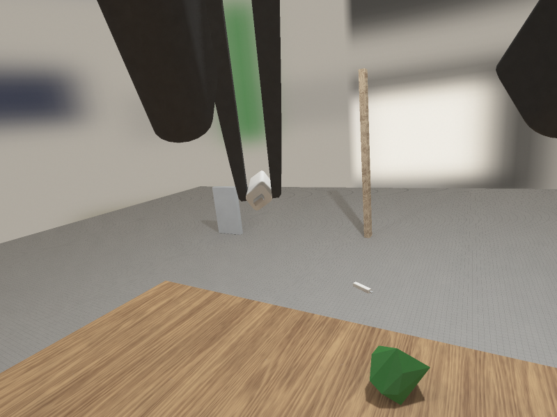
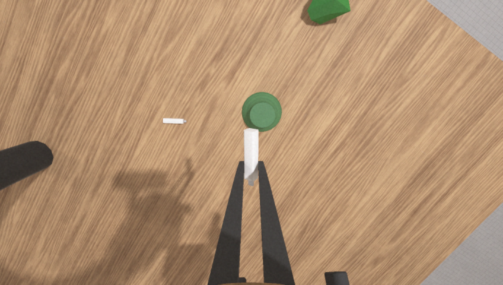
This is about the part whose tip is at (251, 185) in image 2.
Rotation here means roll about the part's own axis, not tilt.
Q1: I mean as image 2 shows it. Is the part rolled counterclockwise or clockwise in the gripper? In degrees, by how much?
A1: clockwise, 31°
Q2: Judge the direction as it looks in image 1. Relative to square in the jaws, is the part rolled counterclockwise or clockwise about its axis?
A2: counterclockwise
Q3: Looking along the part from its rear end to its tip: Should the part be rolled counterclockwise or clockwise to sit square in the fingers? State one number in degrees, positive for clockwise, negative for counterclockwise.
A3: -31
